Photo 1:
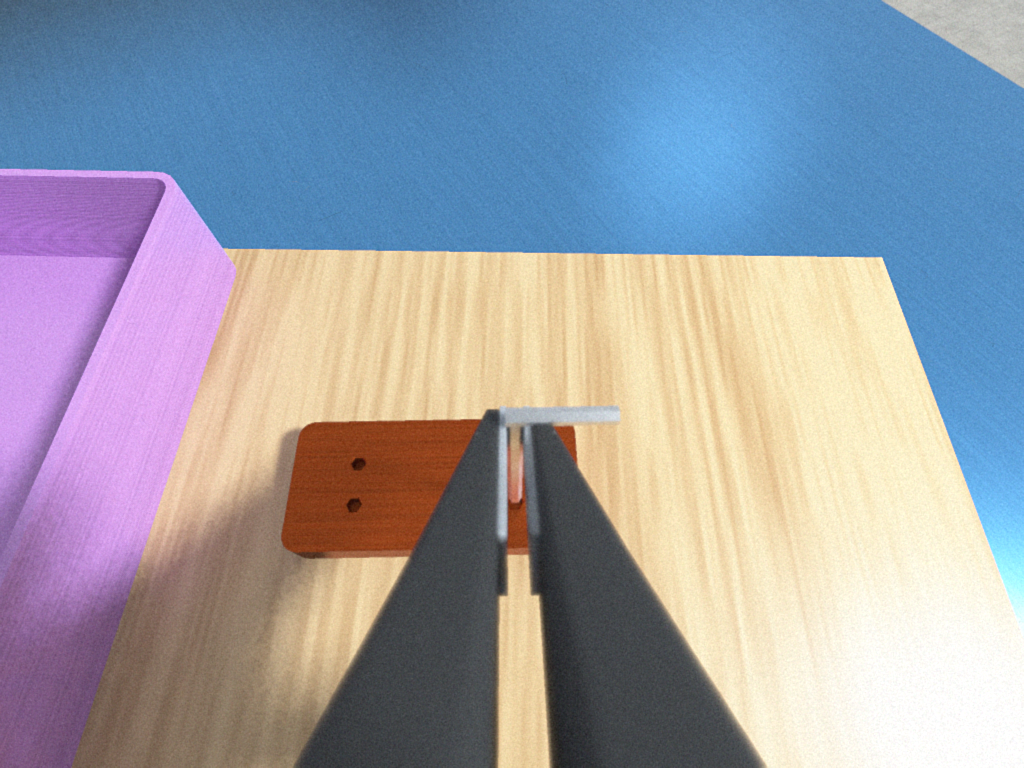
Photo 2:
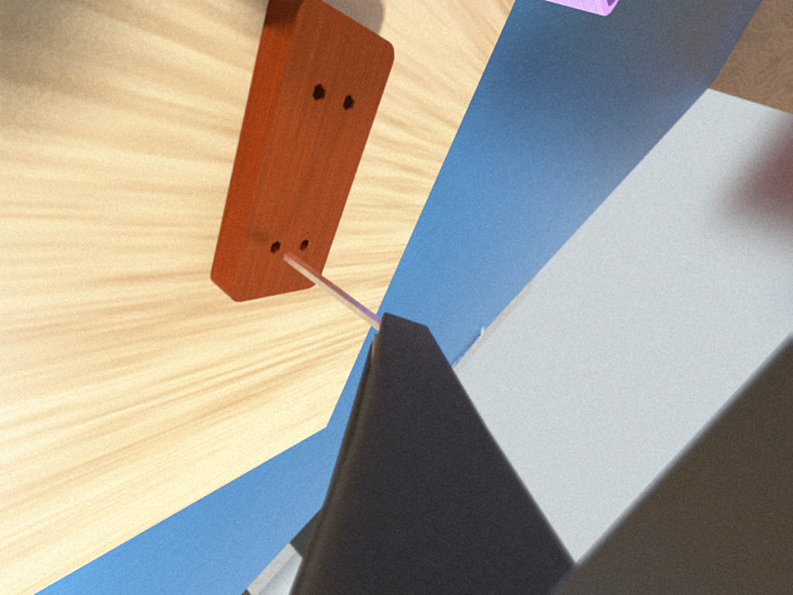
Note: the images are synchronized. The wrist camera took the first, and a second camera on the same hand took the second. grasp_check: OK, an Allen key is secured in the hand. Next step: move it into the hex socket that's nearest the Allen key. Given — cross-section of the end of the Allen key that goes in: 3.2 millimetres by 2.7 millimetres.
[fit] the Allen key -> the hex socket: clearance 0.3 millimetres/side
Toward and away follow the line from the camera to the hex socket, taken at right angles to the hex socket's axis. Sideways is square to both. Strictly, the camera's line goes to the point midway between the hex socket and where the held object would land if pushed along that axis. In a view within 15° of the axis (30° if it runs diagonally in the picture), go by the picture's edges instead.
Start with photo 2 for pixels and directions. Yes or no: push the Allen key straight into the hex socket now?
Yes. It's lined up and straight, so push it straight in.
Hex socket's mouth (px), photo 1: [515, 501]
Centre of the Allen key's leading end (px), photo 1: [515, 497]
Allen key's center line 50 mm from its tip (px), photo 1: [514, 413]
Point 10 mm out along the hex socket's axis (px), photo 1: [515, 490]
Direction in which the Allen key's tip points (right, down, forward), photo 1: [0.01, 0.46, 0.89]
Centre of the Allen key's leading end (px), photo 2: [287, 256]
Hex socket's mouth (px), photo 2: [276, 247]
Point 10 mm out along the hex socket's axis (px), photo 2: [300, 265]
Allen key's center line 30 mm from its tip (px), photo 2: [368, 316]
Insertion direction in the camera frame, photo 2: [-0.75, -0.52, 0.40]
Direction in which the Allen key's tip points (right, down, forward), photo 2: [-0.75, -0.52, 0.40]
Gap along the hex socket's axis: 4.9 mm
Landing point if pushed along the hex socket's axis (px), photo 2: [275, 247]
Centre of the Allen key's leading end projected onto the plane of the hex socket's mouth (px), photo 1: [515, 502]
